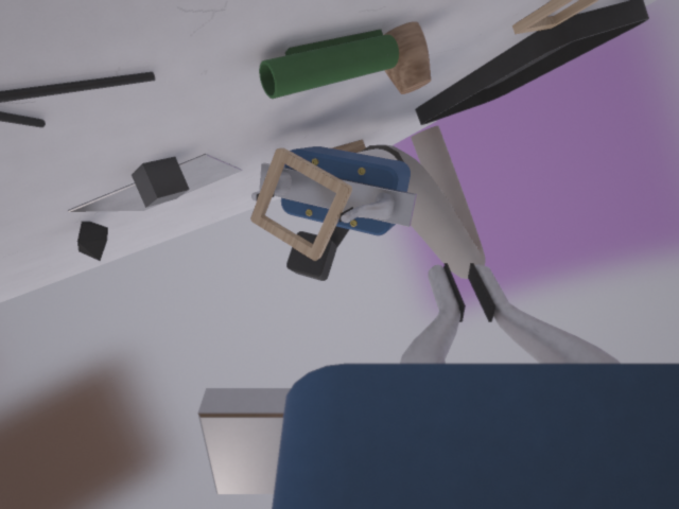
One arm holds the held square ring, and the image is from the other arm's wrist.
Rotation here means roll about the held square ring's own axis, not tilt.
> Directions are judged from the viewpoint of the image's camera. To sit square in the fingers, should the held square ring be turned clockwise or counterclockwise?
Counterclockwise

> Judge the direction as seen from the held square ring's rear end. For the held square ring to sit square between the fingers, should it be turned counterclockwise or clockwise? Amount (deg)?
17.3 degrees clockwise

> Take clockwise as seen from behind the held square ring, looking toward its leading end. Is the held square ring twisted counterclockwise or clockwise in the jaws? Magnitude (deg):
17.3 degrees counterclockwise
